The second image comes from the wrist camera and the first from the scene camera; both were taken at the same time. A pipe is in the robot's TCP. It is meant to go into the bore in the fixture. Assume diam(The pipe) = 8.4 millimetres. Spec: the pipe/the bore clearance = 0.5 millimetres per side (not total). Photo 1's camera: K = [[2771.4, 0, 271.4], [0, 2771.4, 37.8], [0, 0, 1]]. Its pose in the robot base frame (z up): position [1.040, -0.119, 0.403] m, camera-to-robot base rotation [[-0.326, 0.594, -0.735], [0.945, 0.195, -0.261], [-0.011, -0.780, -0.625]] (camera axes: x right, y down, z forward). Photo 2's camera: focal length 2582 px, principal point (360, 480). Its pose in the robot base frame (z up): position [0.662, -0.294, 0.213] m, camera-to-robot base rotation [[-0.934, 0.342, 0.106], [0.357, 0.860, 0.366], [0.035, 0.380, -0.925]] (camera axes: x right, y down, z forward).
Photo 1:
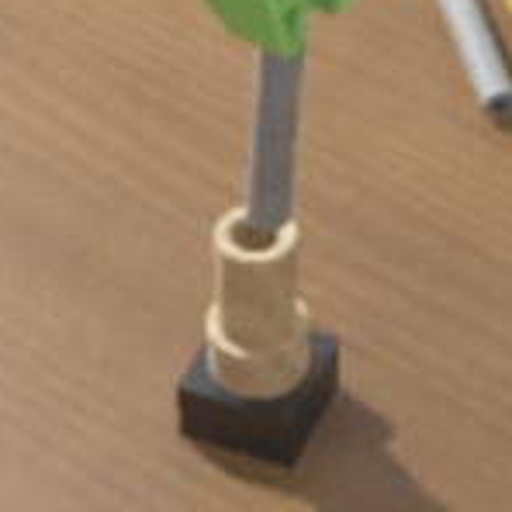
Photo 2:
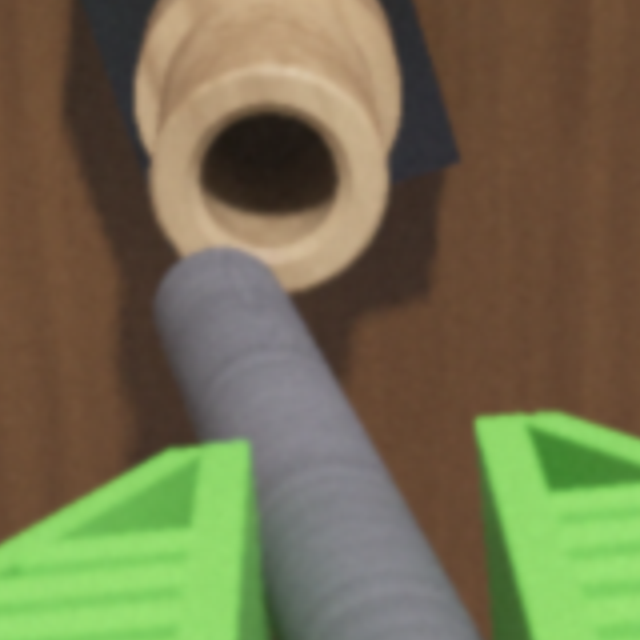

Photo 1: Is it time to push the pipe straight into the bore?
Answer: No. Swing the pipe's rear end 5° left and 8° towards the camera, pivoting on its tip. Shift the pipe 2.2 mm left and 6.1 mm away from the camera. Then guide it straight in.
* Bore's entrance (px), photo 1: (255, 232)
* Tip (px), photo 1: (267, 218)
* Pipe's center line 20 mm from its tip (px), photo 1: (274, 127)
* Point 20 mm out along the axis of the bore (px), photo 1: (254, 152)
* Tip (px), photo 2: (219, 310)
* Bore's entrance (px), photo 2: (269, 184)
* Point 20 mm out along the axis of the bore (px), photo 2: (269, 277)
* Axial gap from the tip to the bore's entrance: 9.1 mm
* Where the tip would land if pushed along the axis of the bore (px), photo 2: (222, 266)
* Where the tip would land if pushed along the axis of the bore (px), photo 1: (267, 254)
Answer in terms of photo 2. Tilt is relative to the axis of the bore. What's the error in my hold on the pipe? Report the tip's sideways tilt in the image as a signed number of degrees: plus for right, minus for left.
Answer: -9°
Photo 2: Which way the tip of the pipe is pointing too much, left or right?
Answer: It points too much to the left.
